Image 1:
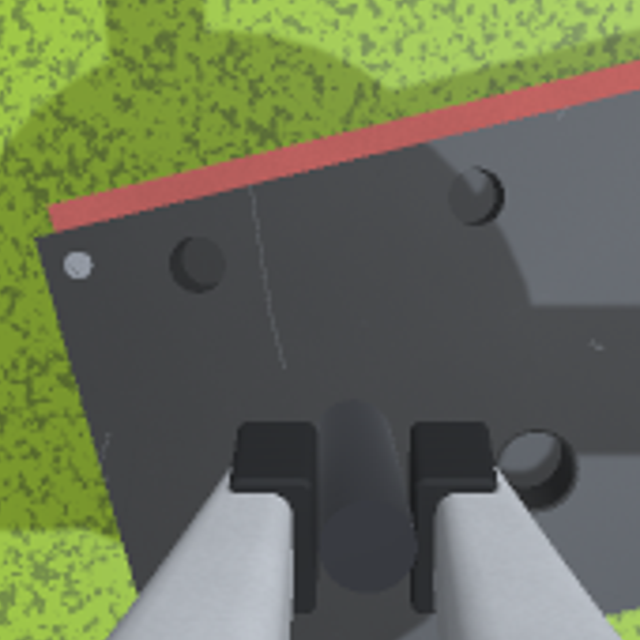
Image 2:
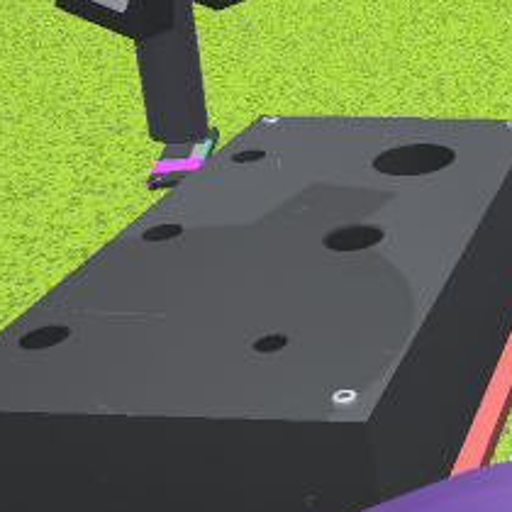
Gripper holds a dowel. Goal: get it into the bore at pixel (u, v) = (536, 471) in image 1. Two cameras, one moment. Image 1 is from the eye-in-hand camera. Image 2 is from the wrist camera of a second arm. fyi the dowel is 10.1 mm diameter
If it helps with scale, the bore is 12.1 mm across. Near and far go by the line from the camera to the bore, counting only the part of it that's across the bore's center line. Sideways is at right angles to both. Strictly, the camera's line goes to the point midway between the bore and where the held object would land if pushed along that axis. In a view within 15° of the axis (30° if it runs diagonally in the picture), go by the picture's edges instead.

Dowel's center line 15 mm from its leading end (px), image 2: (168, 55)
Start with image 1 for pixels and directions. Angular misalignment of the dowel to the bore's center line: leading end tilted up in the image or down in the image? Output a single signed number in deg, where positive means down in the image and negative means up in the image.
-5.2
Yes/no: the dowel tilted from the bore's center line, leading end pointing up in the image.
Yes
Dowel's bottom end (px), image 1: (352, 437)
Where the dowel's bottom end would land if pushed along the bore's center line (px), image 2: (221, 291)
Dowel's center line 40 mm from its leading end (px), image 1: (367, 543)
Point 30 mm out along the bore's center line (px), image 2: (329, 107)
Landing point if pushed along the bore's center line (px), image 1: (354, 396)
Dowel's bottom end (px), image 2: (179, 133)
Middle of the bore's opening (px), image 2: (354, 236)
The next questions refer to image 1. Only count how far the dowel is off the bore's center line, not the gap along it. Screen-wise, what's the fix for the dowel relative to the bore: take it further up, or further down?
Take it further down on the screen.
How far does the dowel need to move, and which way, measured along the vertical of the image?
11.8 mm toward the bottom
